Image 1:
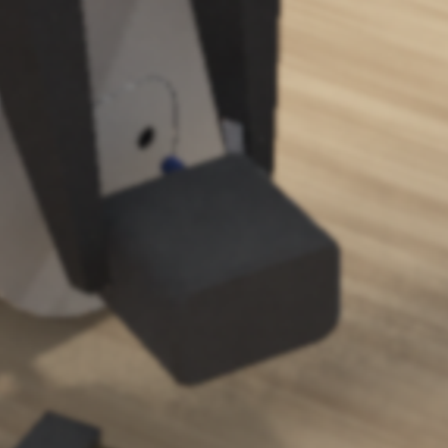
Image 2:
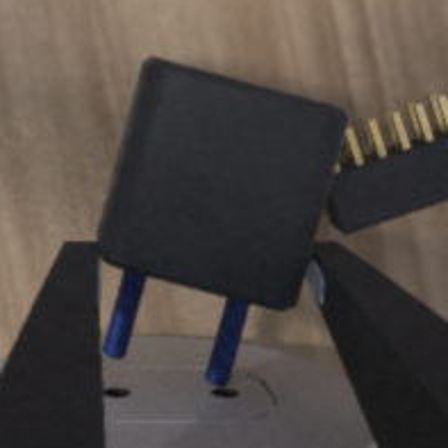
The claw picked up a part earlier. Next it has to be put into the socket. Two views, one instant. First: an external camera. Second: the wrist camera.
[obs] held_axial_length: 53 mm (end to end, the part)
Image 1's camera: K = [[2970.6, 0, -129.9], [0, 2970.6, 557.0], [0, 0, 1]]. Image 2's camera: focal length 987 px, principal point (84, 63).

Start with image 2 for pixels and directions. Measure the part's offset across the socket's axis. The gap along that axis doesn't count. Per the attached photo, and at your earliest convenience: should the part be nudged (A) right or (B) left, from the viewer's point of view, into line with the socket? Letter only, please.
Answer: A

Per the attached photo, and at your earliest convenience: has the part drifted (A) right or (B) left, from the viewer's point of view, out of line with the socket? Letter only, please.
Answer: B

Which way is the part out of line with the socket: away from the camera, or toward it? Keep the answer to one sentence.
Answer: It is out of line away from the camera.

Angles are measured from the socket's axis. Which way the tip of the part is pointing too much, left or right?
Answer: It points too much to the left.
